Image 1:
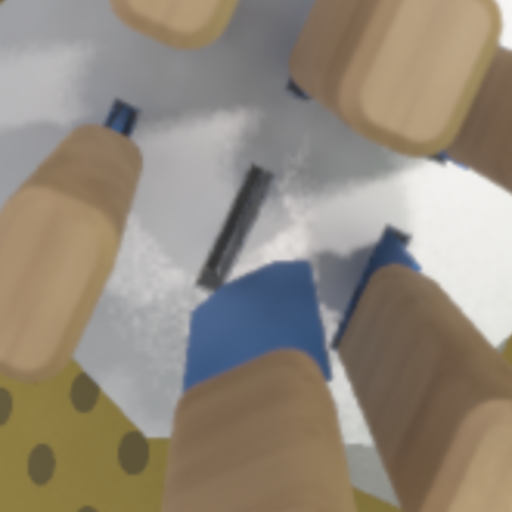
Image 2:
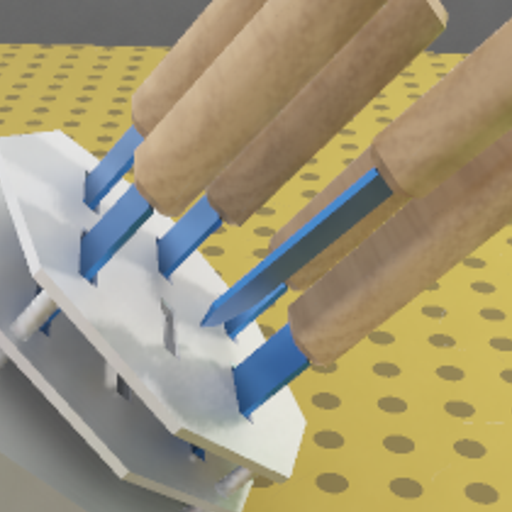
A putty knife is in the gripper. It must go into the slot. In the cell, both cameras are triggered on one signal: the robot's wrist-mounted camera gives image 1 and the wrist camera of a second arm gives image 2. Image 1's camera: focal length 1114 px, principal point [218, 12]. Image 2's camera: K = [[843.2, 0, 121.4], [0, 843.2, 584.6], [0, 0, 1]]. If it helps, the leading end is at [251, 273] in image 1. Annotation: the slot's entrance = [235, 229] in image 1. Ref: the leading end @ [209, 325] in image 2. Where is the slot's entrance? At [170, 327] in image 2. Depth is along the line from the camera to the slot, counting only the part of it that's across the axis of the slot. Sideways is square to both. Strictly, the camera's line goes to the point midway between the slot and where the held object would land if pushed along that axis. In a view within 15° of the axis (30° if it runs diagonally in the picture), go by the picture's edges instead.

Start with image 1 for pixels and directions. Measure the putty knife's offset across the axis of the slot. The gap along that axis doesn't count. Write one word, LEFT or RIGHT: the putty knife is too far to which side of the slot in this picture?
RIGHT
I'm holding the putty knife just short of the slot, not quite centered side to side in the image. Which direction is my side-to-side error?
Rightward.
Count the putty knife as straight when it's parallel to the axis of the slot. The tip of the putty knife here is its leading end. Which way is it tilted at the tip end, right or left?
right
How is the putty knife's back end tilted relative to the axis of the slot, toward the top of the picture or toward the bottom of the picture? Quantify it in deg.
5.5° down
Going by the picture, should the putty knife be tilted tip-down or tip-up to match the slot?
tip-down
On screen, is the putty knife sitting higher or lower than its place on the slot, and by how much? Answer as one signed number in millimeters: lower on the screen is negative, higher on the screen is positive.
-6.0 mm
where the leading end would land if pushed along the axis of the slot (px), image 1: [248, 262]
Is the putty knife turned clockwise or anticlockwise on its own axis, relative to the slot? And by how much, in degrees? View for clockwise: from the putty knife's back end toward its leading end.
39.8° clockwise
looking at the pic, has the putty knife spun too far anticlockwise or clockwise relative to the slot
clockwise
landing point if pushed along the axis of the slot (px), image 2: [183, 348]
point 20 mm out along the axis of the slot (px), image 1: [240, 254]
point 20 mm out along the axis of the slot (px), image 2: [229, 272]
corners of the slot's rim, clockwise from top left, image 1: [253, 165], [274, 174], [218, 294], [197, 284]
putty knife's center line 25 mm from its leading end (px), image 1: [252, 329]
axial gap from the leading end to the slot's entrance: 8.7 mm
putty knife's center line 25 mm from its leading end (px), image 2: [290, 258]
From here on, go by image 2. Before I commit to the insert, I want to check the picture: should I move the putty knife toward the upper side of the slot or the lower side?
Move it toward the upper side in the picture.
